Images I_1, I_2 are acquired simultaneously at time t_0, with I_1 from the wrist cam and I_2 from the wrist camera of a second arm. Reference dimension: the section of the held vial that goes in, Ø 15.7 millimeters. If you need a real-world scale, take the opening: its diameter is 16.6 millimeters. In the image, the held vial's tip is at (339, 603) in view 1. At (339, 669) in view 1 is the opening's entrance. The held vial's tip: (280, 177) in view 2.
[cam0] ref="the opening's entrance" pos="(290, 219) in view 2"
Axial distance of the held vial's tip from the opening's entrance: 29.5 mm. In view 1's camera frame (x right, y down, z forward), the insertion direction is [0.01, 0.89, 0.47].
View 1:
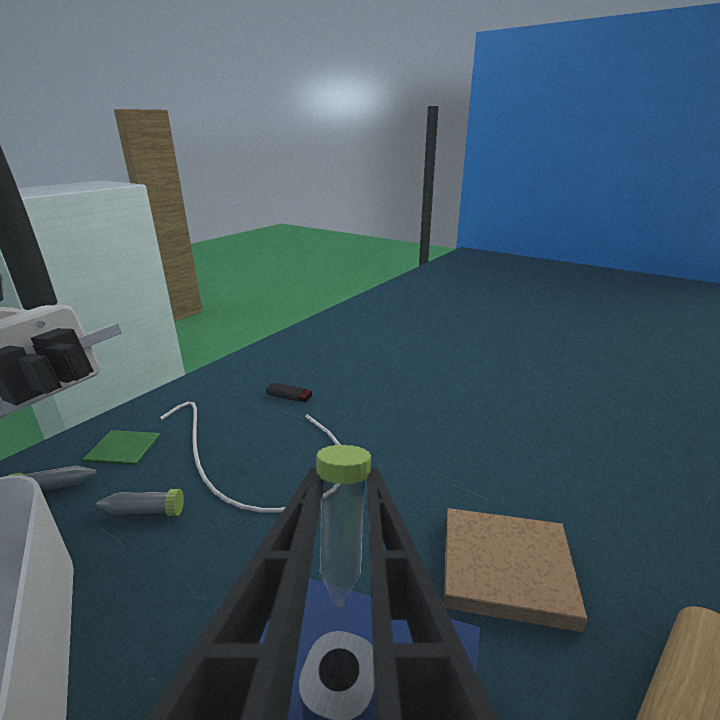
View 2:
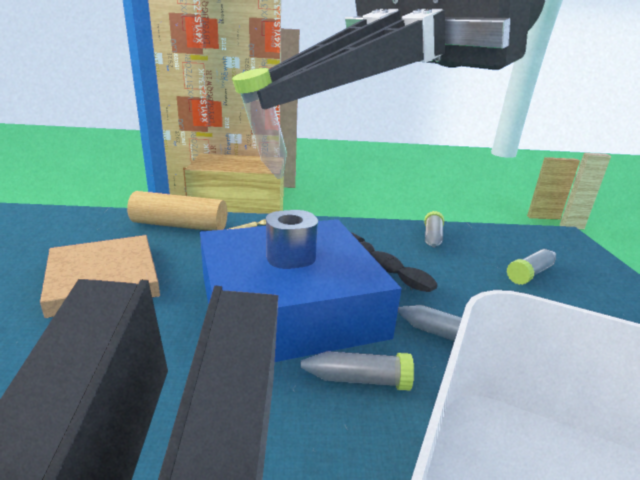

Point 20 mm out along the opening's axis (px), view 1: (337, 638)

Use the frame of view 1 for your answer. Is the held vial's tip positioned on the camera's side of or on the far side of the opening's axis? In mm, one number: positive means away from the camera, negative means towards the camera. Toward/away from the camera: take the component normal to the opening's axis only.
+8.0

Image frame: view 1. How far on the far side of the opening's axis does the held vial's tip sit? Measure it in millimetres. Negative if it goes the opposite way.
+8.0
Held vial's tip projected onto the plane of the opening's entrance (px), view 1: (341, 648)

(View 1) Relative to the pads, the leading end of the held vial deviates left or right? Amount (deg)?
2° left
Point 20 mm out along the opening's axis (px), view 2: (291, 190)
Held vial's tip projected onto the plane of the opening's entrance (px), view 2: (279, 221)

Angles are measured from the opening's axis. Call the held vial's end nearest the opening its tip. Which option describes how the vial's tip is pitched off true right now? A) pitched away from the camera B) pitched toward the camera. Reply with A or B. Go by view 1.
B
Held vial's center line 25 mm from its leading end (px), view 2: (268, 138)
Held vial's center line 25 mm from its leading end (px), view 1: (341, 544)
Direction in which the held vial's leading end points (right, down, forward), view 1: [-0.03, 0.98, 0.19]

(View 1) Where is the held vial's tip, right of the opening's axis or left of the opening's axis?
Right

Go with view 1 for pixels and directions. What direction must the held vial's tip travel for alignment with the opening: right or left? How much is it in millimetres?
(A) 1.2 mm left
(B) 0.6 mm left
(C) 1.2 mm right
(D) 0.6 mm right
A

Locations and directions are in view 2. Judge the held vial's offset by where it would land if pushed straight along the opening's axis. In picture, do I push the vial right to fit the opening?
Yes

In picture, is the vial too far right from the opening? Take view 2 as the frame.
No
